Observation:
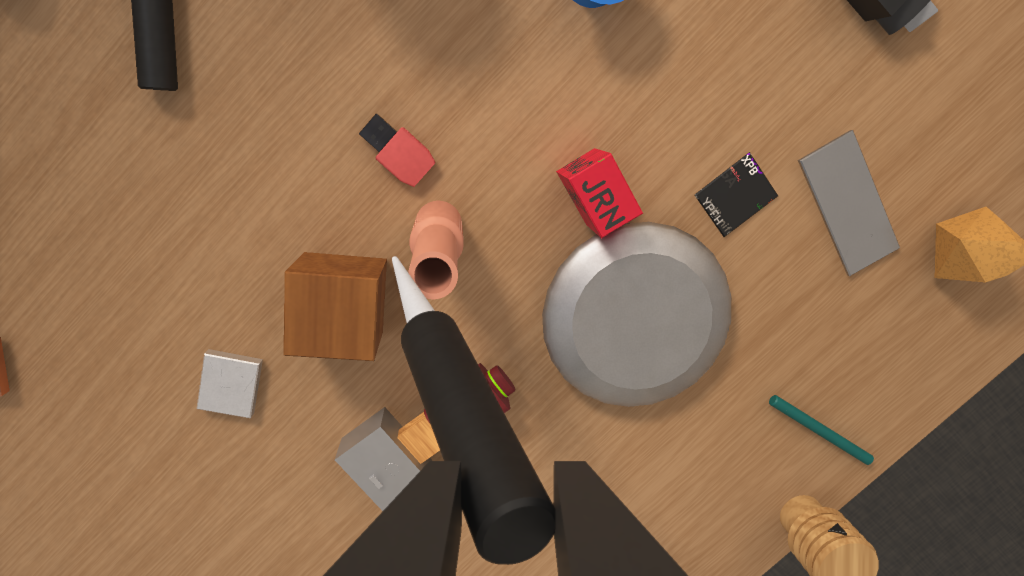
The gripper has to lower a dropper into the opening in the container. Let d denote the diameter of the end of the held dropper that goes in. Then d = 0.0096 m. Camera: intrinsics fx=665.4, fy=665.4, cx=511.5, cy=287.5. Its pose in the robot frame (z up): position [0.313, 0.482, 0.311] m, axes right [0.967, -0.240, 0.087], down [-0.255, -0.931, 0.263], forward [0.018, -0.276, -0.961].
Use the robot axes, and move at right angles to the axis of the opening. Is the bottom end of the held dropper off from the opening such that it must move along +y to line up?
No
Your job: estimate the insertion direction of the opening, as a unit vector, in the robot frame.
[0.00, 0.00, -1.00]
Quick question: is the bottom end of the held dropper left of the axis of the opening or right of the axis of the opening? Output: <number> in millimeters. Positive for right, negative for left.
-12.0
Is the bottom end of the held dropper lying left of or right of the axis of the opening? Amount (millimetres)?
12.0 mm left
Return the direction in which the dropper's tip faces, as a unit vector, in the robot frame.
[-0.19, 0.24, -0.95]
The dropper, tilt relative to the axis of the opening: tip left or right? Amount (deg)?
14° left
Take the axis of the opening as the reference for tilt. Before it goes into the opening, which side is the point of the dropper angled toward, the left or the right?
It's angled toward the left.
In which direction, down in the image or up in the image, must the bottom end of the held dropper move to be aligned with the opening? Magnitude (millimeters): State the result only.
5.9 mm down
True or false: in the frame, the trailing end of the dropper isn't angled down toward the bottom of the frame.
False
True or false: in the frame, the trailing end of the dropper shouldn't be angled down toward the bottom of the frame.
True
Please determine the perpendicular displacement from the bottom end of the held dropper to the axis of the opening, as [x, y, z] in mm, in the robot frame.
[10.3, -8.6, 0.0]
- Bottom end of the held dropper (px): [394, 259]
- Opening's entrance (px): [433, 275]
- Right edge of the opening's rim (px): [451, 275]
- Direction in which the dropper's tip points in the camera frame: [-0.32, -0.43, 0.84]
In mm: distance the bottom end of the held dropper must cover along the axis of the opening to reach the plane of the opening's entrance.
Hard to tell when looking along the axis: roughly 0 to 12 mm. A side view would help.
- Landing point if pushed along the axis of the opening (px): [394, 258]
